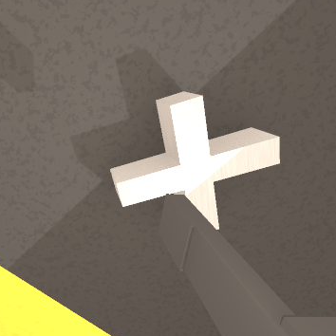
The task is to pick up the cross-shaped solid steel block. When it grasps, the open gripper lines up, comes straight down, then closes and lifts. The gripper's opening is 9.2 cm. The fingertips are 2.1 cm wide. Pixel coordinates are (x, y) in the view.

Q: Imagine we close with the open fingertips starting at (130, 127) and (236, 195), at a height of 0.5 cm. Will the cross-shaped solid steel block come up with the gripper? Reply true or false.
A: true
